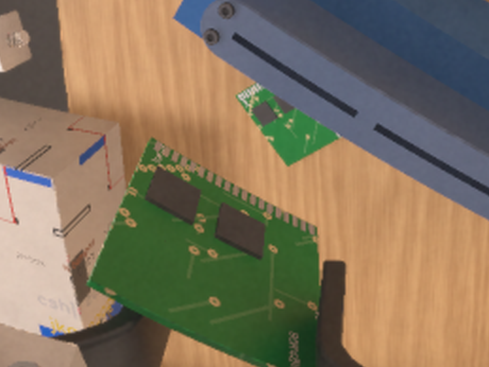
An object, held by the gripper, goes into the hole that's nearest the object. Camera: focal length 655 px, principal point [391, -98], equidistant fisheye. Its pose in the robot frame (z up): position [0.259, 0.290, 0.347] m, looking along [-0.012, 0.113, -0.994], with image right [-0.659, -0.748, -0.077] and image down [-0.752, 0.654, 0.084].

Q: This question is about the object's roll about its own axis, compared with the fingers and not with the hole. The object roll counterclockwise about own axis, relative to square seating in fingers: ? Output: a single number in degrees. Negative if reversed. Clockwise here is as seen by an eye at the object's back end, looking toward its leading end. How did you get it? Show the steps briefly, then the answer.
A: Across its leading end, its midline runs from [150, 139] to [314, 228]
Square in the fingers, that would run from [140, 179] to [329, 190]
So it's rolled about 31° clockwise
Answer: -31
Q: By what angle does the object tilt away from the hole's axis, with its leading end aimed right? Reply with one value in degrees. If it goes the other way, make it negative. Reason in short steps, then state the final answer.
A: Leading end at [233, 187]
30 mm back along its center line: [218, 279]
If it were straight, that would be at [182, 269]
The difference has a component of 34.5 px right
At about 5.68 px/mm, that's 34.5 / 5.68 = 6.1 mm
Its back end leans asin(6.1 / 30) = 12° that way, so its leading end points left
Answer: -12
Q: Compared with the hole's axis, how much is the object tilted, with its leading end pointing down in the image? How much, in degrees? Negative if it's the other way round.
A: -3
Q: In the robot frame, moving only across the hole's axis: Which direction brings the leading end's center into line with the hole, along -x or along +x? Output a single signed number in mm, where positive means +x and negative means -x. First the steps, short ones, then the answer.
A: Move right ≈ 1.9 mm, along [-0.66, -0.75, 0.00]
Move down in the image ≈ -6.8 mm, along [-0.75, 0.66, 0.00]
x: 1.9 × -0.66 + -6.8 × -0.75 = 3.8 mm
Answer: +3.8
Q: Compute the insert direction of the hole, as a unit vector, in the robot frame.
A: [0.00, 0.00, -1.00]
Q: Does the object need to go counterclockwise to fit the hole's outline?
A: Yes
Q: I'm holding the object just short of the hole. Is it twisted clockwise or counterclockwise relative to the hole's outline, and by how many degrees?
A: Clockwise, 2 degrees.
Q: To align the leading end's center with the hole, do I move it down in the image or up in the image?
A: Up
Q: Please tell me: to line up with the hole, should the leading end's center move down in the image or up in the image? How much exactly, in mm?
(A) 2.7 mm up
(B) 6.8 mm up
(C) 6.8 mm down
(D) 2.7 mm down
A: B
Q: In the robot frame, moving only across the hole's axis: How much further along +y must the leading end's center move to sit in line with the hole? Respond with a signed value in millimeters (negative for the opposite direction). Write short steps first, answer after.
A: Move right ≈ 1.9 mm, along [-0.66, -0.75, 0.00]
Move down in the image ≈ -6.8 mm, along [-0.75, 0.66, 0.00]
y: 1.9 × -0.75 + -6.8 × 0.66 = -5.9 mm
Answer: -5.9
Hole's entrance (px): [294, 75]
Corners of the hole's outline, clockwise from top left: [234, 31], [359, 111], [354, 118], [230, 38]
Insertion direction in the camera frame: [0.08, -0.08, 0.99]
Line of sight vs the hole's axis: 24 degrees
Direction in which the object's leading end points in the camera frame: [-0.13, -0.13, 0.98]
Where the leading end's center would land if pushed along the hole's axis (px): [288, 98]
